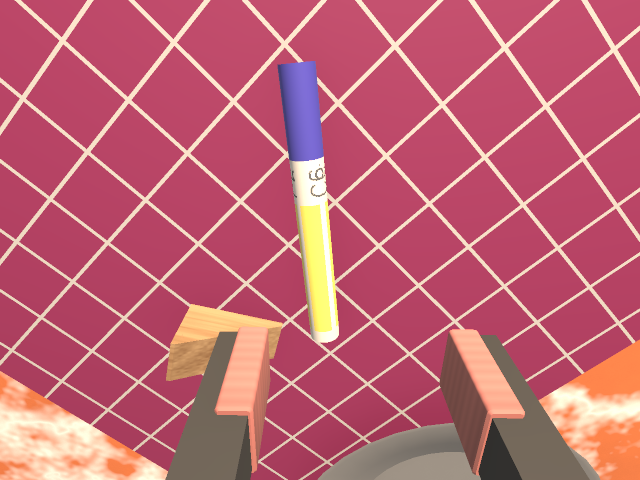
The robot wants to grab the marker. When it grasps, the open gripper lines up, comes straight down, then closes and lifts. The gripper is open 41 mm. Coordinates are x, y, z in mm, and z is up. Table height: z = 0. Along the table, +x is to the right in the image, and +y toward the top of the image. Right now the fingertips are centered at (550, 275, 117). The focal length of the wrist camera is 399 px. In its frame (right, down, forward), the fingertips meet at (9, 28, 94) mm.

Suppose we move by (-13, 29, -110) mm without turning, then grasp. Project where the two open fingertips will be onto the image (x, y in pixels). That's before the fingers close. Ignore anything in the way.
(265, 143) and (355, 145)

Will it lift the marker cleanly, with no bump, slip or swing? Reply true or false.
true

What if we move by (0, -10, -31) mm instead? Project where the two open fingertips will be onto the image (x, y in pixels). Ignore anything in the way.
(282, 314) and (411, 316)

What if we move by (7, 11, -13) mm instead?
(302, 286) and (463, 288)
